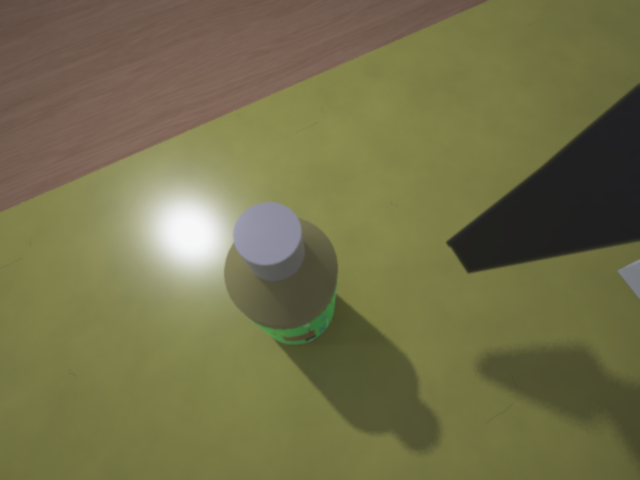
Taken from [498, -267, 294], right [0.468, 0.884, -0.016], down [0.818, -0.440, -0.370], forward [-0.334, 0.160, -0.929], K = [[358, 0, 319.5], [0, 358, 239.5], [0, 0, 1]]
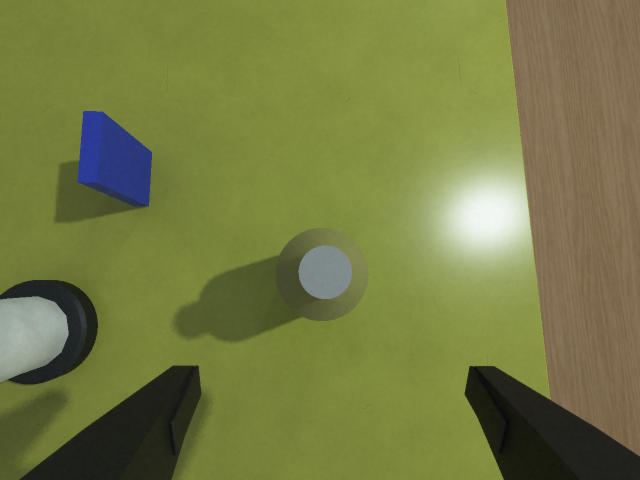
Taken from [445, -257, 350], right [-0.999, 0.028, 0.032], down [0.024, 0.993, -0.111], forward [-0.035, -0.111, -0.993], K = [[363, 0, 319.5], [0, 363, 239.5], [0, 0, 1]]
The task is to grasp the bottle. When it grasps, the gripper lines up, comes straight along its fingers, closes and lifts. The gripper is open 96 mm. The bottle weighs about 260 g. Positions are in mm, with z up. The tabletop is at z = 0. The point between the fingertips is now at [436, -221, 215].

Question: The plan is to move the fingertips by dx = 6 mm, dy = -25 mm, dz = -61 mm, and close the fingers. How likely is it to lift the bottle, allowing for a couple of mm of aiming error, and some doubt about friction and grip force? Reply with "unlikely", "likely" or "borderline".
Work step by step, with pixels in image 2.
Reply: Open fingertips: [223, 300] and [402, 301]
Their height above the table: 153 mm
Way in: clear.
The fingers overlap it by 5 mm from their tips.
They meet a corner or a slope.
That's too steep for friction to hold.
Answer: unlikely

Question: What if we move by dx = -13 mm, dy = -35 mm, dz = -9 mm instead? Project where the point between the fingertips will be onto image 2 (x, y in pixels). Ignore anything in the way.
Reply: [364, 282]

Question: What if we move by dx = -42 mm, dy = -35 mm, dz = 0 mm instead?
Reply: [443, 277]

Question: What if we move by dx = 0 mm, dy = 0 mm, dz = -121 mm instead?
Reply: [322, 332]

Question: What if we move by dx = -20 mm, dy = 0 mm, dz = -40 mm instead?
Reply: [371, 355]
